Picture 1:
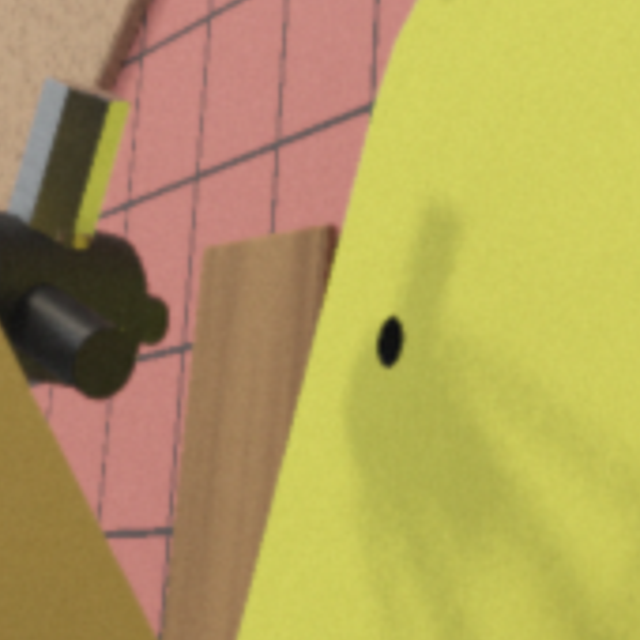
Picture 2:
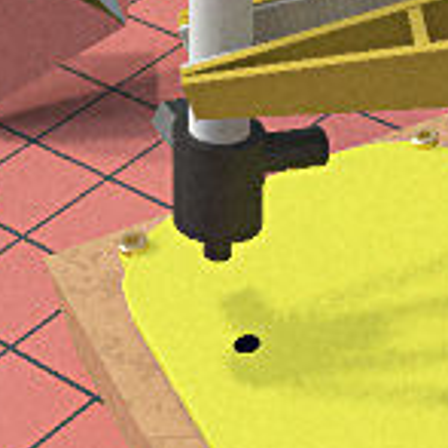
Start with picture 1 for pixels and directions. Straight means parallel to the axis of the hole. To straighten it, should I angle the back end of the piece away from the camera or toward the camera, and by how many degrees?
Away from the camera, 12.9 degrees

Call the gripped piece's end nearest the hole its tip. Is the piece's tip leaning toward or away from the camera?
It's leaning away from the camera.

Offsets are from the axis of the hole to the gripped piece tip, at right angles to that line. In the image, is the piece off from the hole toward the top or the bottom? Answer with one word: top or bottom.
bottom

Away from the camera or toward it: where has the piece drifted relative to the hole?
Away from it
